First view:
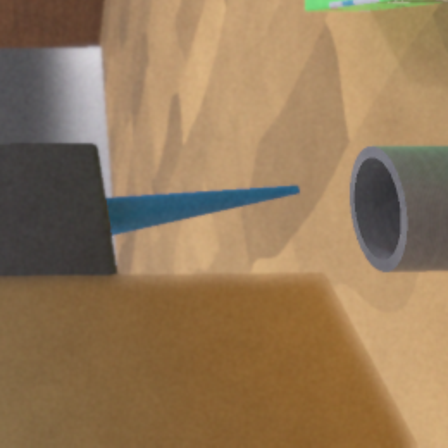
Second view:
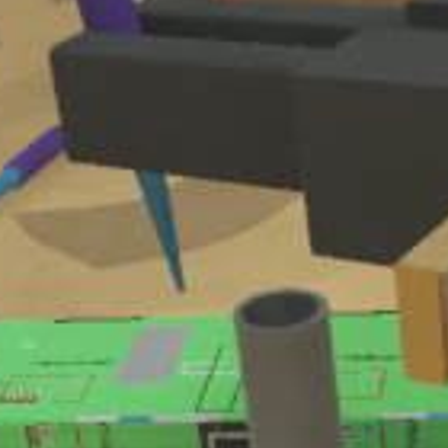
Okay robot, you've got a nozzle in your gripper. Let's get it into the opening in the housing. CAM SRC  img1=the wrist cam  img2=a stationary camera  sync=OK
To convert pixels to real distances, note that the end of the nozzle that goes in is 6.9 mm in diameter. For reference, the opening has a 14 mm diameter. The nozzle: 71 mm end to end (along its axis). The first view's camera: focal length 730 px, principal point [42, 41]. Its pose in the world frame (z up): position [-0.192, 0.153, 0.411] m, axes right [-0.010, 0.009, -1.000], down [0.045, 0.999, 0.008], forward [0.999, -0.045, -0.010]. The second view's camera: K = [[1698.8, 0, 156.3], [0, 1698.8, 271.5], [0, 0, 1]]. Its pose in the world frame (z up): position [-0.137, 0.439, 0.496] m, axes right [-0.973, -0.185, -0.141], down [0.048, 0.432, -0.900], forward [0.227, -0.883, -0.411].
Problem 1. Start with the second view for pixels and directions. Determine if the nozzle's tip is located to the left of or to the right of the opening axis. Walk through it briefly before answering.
Tip at [181, 290], opening at [280, 309]
Gap along the axis ≈ 4.7 mm
Pushed straight in, it lands at [185, 314]
Its miss has a component of 94.9 px to the left
Scale that way ≈ 5.62 px/mm
Offset = 94.9 / 5.62 = 16.9 mm
So: left
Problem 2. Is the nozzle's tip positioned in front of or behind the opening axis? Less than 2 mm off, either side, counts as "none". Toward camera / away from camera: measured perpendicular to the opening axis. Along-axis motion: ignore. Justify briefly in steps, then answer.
The second view: tip at [181, 290], opening at [280, 309]
The first view: tip at [298, 189], opening at [376, 207]
Let g be the gap along the axis, d the offset away from the second view's camera, and s the offset to the right in the second view
s ≈ -16.9 mm
In the second view it looks 5.5 mm out along the axis: 0.9 g + 0.44 d + 0.01 s = 5.5
In the first view it looks -3.1 mm across the axis (down is positive): -1.0 d - 0.02 s = -3.1
Solving: g = 4.6 mm, d = 3.4 mm
So: behind
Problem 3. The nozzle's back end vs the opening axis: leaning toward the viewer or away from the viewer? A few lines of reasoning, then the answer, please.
If it were straight, the nozzle would be seen about 65° from end-on
It's seen about 58° from end-on
Its back end leans 65 - 58 = 7° toward the viewer, so its tip points away from the viewer
So: toward
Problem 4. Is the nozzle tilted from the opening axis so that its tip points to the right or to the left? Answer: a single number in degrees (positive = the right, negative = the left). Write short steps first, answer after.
Tip at [181, 290]
50 mm back along its center line: [115, 39]
If it were straight, that would be at [140, 20]
The difference has a component of 26.7 px to the left
At about 6.08 px/mm, that's 26.7 / 6.08 = 4.4 mm
Its back end leans asin(4.4 / 50) = 5° that way, so its tip points to the right
So: 5
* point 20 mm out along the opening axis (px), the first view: [233, 209]
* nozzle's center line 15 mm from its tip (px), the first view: [206, 202]
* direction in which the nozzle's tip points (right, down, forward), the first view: [0.99, -0.15, -0.04]
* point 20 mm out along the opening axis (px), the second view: [267, 206]
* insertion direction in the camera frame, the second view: [0.14, 0.90, 0.41]
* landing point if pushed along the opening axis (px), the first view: [326, 189]
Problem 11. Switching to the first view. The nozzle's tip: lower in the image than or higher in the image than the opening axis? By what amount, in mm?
2.8 mm higher
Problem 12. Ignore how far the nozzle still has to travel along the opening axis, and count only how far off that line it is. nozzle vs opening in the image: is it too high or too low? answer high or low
high
